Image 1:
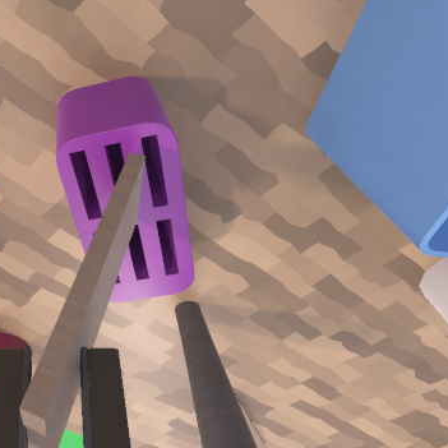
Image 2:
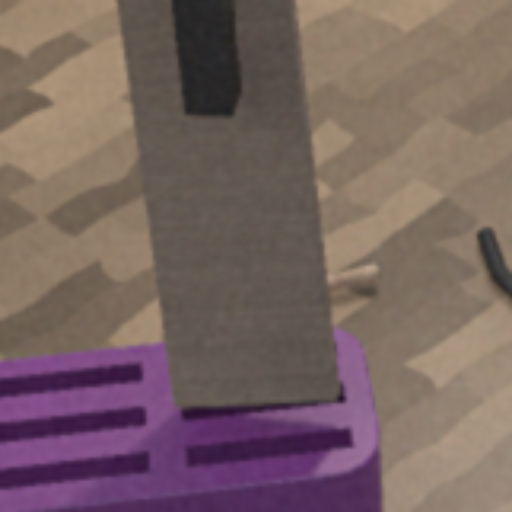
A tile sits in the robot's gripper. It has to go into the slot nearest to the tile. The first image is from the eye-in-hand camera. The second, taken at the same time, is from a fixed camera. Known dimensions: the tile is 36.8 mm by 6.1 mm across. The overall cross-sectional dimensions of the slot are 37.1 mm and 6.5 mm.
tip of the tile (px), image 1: (133, 188)
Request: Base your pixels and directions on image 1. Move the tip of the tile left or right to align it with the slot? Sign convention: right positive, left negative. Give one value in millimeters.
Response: -4.4
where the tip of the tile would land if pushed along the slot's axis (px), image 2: (259, 416)
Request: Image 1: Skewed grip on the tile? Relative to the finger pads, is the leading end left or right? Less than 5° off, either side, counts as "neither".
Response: right
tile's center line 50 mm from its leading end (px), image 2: (229, 182)
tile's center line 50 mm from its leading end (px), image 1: (93, 291)
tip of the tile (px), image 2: (257, 400)
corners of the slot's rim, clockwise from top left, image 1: (104, 145), (120, 142), (135, 211), (120, 214)
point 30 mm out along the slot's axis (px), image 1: (131, 231)
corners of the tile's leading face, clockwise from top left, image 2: (180, 398), (340, 391), (336, 401), (174, 408)
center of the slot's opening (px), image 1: (120, 180)
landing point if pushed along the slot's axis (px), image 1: (131, 180)
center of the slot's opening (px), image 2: (263, 401)
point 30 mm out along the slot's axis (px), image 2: (253, 302)
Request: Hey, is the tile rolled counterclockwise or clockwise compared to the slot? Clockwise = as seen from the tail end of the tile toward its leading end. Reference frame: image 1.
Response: clockwise
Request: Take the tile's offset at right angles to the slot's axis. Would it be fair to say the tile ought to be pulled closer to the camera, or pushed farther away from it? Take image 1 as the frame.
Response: pulled
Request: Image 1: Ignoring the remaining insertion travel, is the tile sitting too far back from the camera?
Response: Yes.
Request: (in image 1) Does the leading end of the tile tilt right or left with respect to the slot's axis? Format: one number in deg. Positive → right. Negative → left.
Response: 24
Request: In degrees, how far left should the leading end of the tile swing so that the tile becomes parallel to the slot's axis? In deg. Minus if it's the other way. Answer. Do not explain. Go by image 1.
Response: 24
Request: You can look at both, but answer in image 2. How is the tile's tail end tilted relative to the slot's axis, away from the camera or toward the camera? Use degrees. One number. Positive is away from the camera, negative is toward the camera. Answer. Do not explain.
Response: 24
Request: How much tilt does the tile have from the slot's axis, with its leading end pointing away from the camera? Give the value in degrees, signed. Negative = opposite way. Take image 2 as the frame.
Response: -24
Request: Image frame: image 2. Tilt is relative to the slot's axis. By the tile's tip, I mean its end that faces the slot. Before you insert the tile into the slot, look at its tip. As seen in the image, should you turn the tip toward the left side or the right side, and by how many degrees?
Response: The left side, 2 degrees
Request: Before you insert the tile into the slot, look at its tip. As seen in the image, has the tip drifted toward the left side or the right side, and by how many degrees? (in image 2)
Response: The right side, 2 degrees
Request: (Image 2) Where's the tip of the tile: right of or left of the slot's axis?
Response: left
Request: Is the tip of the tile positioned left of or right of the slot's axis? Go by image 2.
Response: left
